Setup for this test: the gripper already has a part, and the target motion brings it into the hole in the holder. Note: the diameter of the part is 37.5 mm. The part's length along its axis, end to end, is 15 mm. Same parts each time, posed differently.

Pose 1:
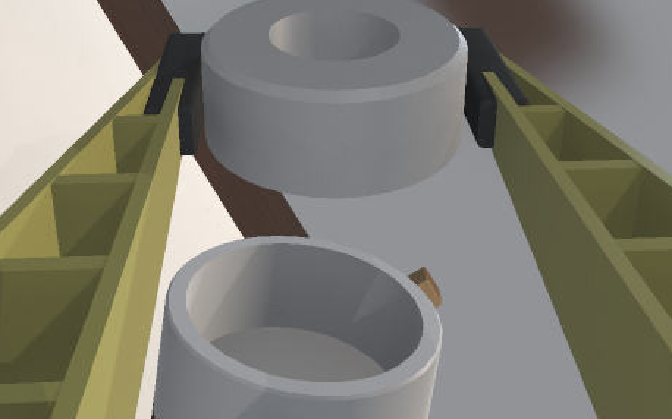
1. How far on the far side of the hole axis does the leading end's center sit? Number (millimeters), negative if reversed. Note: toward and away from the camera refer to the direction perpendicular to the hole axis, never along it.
-4.0
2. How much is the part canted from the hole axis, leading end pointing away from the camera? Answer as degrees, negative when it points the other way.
11

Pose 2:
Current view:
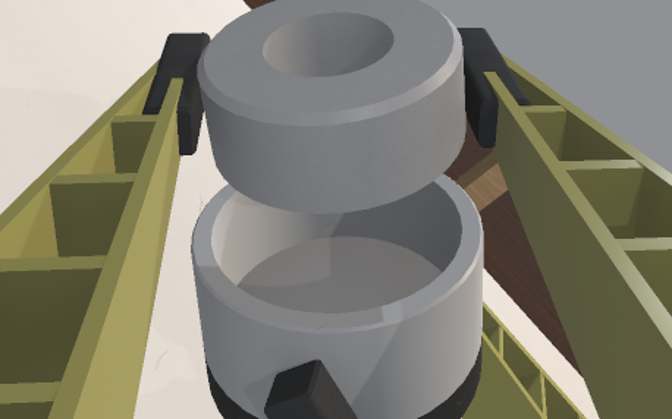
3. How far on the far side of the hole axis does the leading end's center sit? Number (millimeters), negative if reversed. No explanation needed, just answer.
2.8
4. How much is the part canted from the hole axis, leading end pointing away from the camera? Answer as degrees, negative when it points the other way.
5

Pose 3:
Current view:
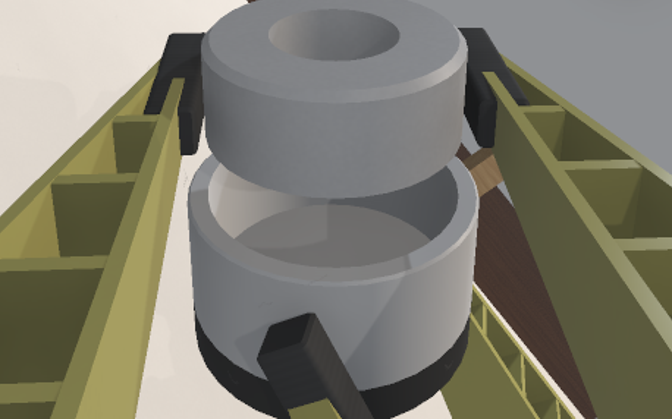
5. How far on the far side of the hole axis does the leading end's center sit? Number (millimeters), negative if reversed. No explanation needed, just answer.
0.0
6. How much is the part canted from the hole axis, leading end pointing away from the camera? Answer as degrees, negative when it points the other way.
0
